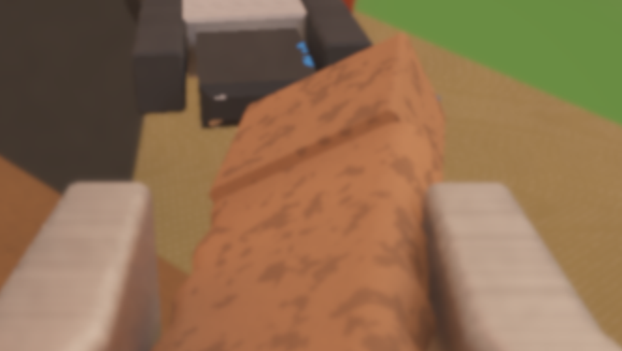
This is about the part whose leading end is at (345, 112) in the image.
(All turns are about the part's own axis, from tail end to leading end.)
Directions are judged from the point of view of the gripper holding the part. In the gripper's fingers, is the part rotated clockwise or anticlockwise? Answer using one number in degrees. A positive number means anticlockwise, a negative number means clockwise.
29
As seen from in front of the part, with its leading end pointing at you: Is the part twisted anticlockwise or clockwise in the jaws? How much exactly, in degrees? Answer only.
29 deg clockwise
